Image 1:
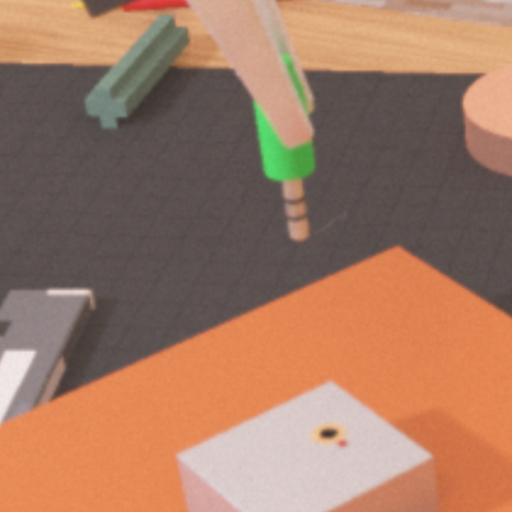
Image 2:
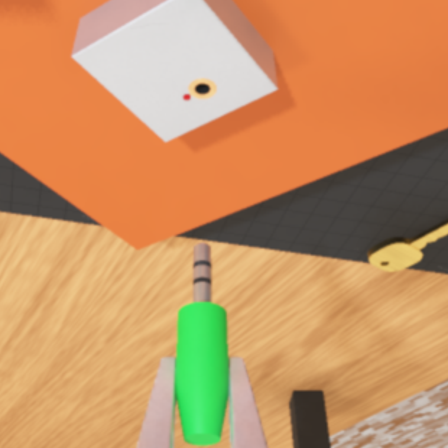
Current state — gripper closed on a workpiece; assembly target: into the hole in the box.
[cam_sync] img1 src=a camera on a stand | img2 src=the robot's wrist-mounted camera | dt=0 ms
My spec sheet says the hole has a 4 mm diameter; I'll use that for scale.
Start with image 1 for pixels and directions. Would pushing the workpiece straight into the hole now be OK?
Yes. It's lined up and straight, so push it straight in.
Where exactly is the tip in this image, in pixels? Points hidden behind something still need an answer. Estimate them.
(300, 236)
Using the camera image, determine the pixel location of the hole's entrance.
(328, 433)
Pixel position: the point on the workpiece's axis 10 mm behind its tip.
(293, 188)
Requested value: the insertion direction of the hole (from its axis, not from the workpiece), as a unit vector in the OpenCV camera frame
[0.06, 0.77, 0.64]
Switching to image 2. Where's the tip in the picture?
(202, 245)
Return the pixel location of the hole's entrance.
(202, 88)
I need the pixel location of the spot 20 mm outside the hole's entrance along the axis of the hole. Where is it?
(202, 150)
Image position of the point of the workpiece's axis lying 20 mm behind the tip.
(202, 346)
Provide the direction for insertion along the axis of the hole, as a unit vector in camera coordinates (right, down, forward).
[0.00, -0.69, 0.73]
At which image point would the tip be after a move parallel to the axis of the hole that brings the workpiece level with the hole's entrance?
(202, 88)
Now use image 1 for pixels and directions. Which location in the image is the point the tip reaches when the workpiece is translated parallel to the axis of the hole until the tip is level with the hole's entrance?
(328, 433)
